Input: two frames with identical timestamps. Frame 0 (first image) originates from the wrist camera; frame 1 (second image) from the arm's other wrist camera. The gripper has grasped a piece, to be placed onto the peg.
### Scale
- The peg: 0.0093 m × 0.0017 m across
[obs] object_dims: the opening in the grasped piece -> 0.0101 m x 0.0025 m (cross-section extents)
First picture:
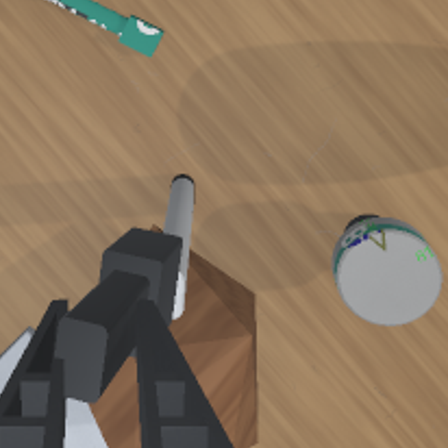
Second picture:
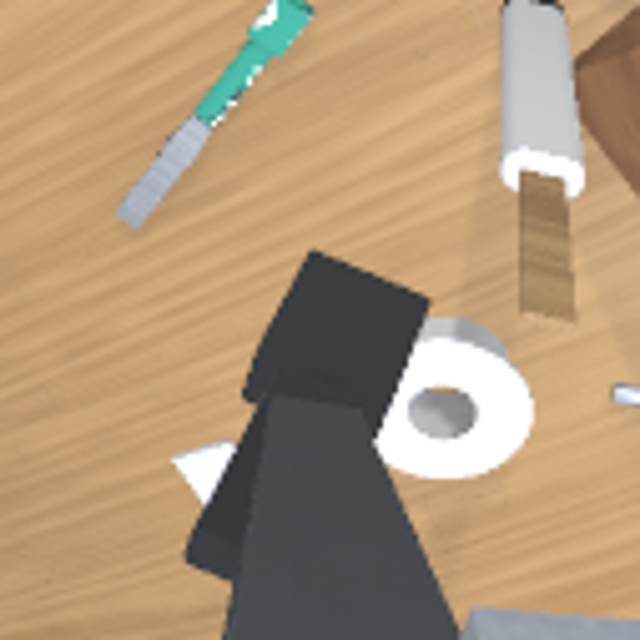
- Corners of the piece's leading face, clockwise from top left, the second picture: (310, 246), (433, 297), (409, 351), (291, 301)
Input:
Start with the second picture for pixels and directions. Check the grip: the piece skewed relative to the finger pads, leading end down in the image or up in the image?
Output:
Up
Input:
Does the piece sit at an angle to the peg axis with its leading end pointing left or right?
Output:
Right
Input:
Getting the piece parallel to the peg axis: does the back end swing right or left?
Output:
Right
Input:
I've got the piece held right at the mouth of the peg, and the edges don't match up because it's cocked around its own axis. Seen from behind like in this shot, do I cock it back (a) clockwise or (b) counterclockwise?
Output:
b
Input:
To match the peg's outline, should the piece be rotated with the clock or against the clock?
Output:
against
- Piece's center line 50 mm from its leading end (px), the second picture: (242, 552)
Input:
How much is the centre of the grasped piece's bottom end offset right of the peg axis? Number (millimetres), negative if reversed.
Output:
-29
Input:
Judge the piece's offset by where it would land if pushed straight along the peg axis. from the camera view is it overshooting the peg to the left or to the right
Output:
to the left
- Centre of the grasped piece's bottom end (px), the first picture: (151, 274)
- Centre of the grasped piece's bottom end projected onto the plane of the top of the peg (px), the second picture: (363, 287)
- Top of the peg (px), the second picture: (547, 323)
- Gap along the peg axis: 3 mm
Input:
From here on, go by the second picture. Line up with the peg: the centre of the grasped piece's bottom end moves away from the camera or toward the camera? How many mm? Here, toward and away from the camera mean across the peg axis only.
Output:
Away, 4 mm
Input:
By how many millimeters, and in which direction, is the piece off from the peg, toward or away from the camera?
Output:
4 mm toward the camera
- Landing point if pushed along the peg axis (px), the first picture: (152, 268)
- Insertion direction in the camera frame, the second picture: [0.16, -0.39, 0.91]
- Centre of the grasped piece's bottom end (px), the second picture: (361, 299)
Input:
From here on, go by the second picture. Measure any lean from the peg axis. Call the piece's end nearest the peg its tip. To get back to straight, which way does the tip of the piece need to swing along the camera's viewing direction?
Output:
Away from the camera
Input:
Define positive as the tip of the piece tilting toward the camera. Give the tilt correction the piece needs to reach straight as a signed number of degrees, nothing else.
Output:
-7
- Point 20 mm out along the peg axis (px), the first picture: (148, 440)
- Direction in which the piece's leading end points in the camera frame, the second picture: [0.32, -0.48, 0.82]
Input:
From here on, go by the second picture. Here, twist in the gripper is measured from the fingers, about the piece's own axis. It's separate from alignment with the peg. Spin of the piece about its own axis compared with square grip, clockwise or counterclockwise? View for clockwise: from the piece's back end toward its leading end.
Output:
Clockwise
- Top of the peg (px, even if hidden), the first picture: (155, 387)
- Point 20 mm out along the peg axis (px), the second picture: (549, 403)
